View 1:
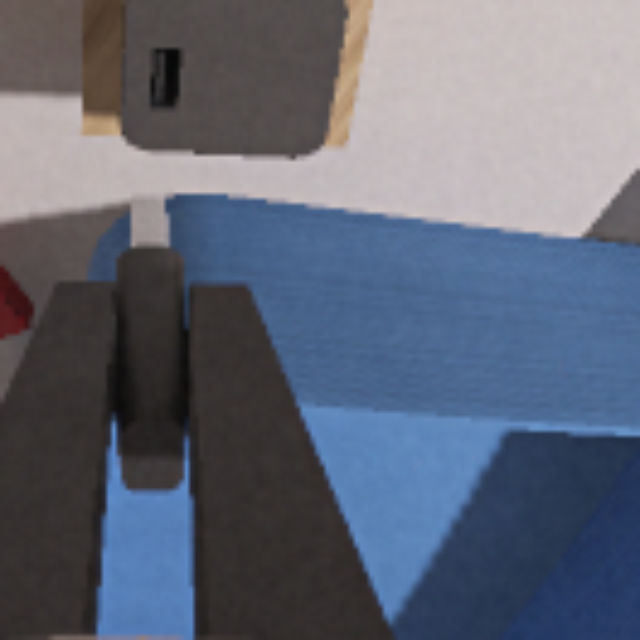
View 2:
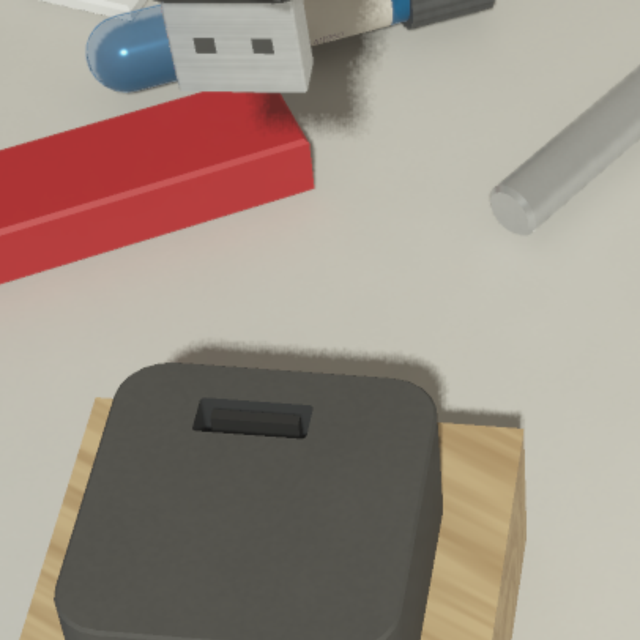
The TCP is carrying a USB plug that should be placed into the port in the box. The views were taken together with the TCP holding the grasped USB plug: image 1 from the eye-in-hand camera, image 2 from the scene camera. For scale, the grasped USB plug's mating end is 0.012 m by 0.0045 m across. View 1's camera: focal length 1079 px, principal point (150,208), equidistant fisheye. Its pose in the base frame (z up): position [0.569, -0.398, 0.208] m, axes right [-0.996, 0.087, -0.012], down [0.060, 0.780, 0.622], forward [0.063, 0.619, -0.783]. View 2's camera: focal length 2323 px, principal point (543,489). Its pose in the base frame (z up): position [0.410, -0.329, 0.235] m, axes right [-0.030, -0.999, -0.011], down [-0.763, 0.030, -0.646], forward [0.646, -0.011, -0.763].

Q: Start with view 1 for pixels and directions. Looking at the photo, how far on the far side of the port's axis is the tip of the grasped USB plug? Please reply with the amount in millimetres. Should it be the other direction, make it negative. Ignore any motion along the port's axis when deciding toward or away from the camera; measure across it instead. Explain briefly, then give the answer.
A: View 1: leading end at (147,227), port at (165,79)
View 2: leading end at (246,77), port at (252,418)
Let g be the gap along the axis, d the offset away from view 1's camera, and s the offset to the right in view 1
s ≈ -2.4 mm
In view 1 it looks 20.1 mm out along the axis: 0.52 g + 0.85 d + 0.01 s = 20.1
In view 2 it looks 4.4 mm across the axis (right is positive): -0.97 d - 0.25 s = 4.4
Solving: g = 45.1 mm, d = -3.9 mm
=> -3.9
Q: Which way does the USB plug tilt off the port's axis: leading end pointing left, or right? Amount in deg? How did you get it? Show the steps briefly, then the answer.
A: Leading end at (147,227)
30 mm back along its center line: (151,399)
If it were straight, that would be at (144,393)
The difference has a component of 7.5 px right
At about 8.65 px/mm, that's 7.5 / 8.65 = 0.9 mm
Its back end leans asin(0.9 / 30) = 2° that way, so its leading end points left
=> 2° left
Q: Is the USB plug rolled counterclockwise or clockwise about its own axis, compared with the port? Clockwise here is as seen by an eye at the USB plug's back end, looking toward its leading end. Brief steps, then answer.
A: Across its leading end, its midline runs from (131,227) to (164,227)
Matched to the port, that would run from (131,227) to (164,228)
So it's rolled about 2° counterclockwise
=> Counterclockwise
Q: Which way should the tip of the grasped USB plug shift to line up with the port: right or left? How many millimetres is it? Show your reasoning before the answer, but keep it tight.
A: Leading end at (147,227), port at (165,79)
Gap along the axis ≈ 44.7 mm
Pushed straight in, it lands at (151,59)
Its miss has a component of 14.3 px left
Scale that way ≈ 5.87 px/mm
Offset = 14.3 / 5.87 = 2.4 mm
=> 2.4 mm right
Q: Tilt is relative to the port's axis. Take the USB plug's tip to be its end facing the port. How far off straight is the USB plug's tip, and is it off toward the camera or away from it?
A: 2°, toward the camera
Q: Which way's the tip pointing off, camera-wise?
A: Toward the camera.
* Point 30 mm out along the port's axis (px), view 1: (165,185)
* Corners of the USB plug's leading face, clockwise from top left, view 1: (131,194), (165,194), (163,260), (131,260)
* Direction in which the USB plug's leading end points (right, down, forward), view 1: [-0.02, -0.65, 0.76]
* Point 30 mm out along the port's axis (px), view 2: (220,211)
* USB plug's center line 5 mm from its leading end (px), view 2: (238,35)
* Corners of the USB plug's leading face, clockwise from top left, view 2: (187,60), (313,61), (307,94), (179,93)
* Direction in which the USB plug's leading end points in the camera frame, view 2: [0.05, 0.62, 0.78]
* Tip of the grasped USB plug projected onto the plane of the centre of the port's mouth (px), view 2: (291,402)
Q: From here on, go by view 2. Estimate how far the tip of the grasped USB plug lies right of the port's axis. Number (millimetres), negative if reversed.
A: +4.3
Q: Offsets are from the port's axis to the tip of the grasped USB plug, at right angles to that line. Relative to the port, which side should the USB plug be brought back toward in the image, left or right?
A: Left
